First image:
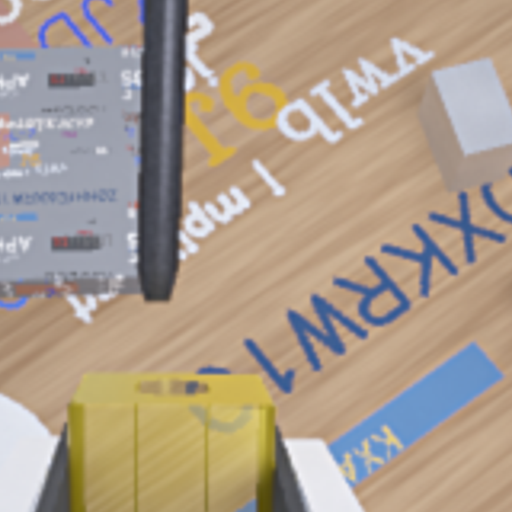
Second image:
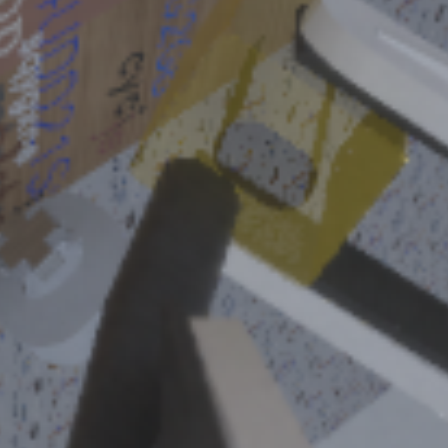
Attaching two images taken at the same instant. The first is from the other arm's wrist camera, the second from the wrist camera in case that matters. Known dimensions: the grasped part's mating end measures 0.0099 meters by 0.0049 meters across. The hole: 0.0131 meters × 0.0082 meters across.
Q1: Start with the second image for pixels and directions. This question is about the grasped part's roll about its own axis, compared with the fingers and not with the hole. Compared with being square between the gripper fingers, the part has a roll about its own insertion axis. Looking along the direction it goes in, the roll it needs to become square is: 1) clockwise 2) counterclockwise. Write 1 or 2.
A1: 2
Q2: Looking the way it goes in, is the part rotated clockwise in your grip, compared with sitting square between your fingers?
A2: Yes
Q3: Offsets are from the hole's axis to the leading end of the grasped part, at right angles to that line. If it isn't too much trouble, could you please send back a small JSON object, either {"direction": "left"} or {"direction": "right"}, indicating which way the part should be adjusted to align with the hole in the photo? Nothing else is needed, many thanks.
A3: {"direction": "right"}
